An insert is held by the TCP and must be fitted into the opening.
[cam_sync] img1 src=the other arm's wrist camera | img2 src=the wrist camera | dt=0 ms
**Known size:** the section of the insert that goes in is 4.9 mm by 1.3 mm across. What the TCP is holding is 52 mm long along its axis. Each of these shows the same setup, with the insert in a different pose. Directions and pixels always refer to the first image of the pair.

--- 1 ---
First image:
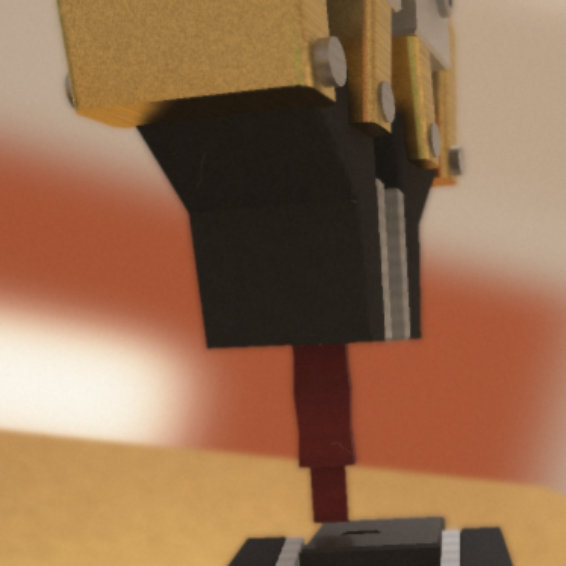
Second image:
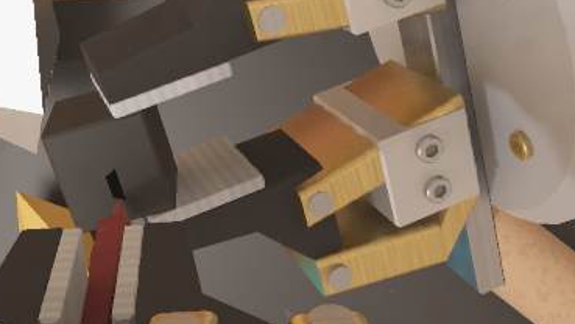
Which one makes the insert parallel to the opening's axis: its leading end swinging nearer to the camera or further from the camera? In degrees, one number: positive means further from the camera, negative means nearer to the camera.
-0.3
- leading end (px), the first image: (331,521)

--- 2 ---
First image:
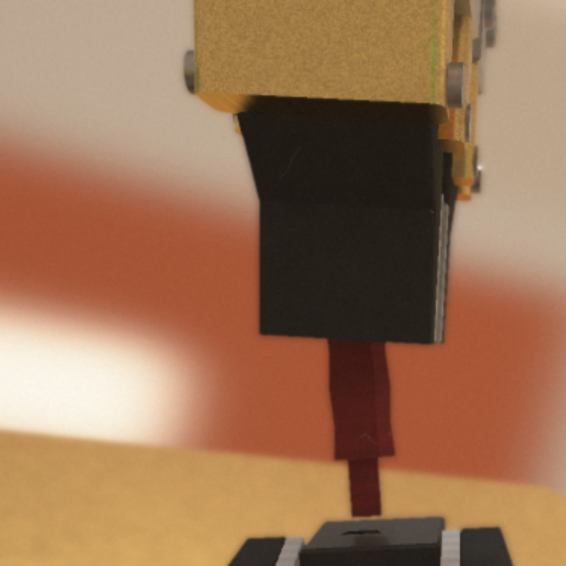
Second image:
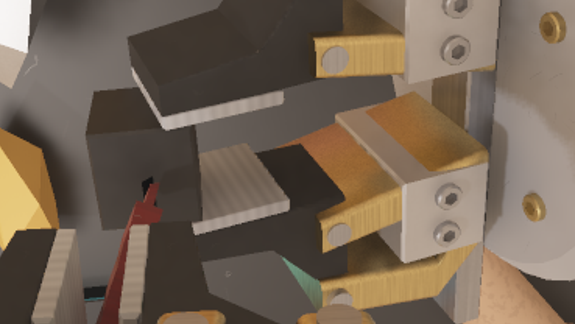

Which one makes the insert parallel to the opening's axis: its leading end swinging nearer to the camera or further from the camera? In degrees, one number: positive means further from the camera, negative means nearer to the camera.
+8.3
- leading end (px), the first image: (368,516)

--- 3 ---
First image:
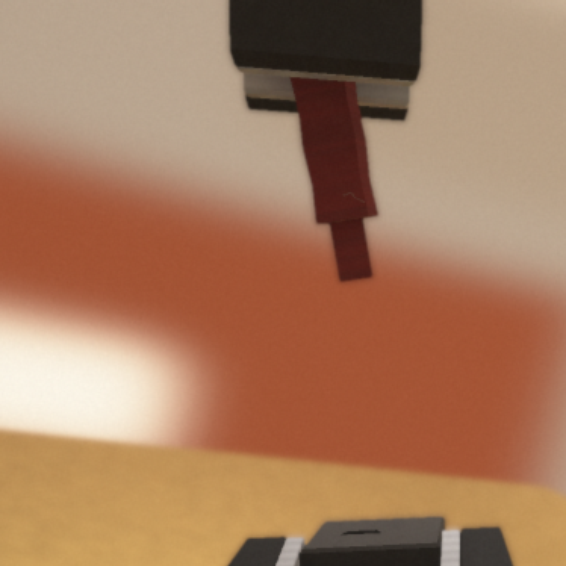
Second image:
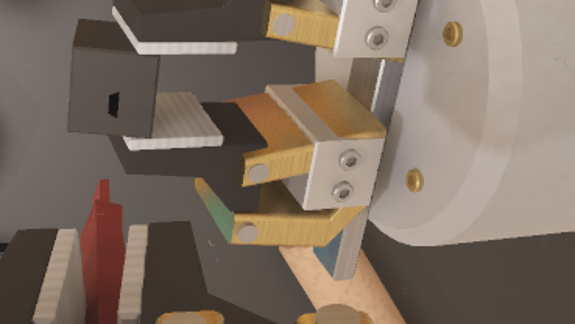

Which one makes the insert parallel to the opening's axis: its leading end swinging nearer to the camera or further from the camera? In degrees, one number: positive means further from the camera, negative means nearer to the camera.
-3.8
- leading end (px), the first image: (358,280)

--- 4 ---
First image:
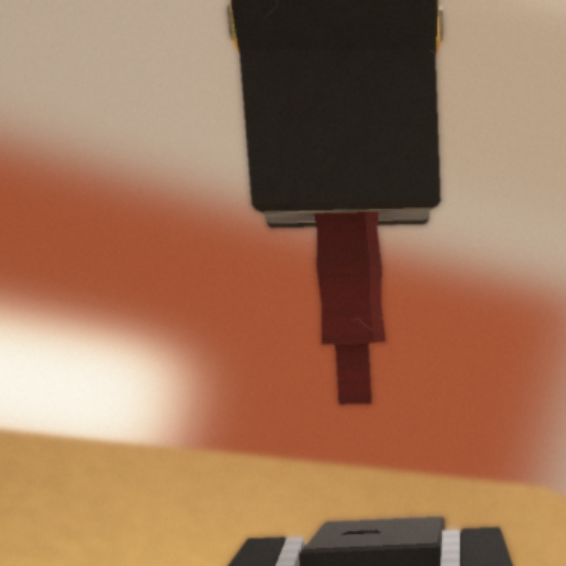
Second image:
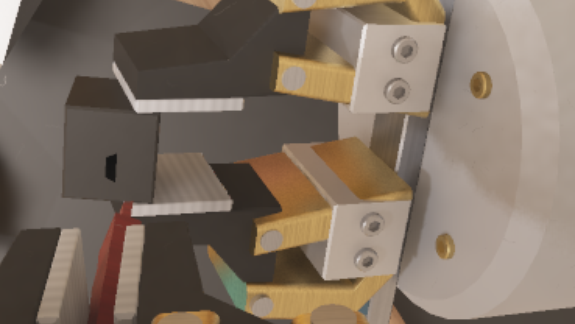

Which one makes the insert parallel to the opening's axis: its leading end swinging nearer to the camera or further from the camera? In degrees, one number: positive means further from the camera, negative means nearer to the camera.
0.0
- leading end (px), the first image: (357,404)

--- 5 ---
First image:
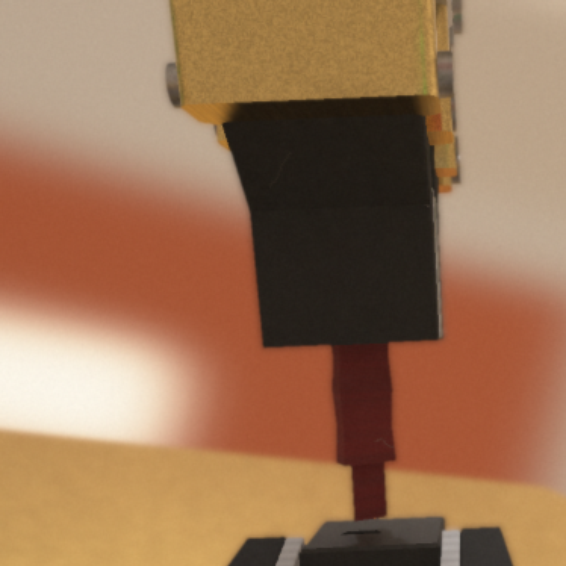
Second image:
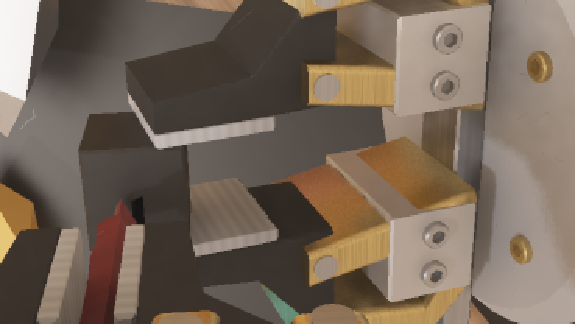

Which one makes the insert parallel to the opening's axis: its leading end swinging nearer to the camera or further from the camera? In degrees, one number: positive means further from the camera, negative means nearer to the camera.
0.0
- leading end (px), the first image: (369,518)

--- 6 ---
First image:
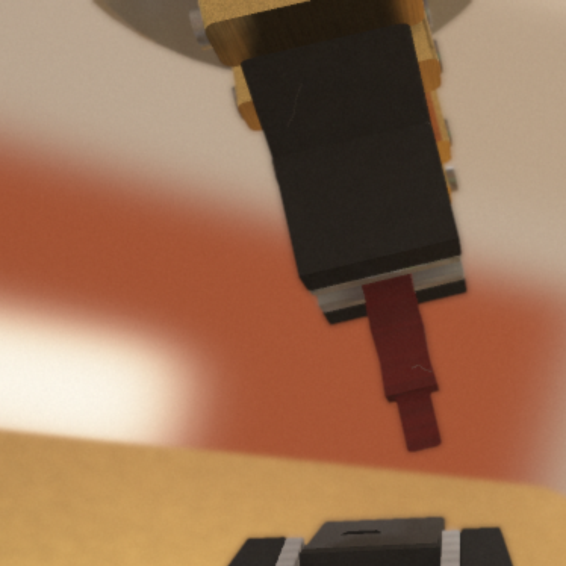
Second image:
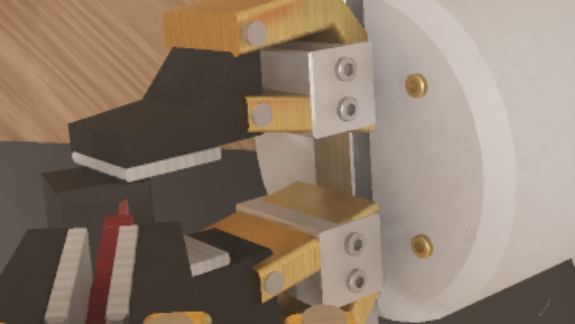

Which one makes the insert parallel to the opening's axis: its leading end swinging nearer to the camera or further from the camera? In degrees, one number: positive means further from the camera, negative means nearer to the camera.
+20.0
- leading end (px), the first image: (425,448)
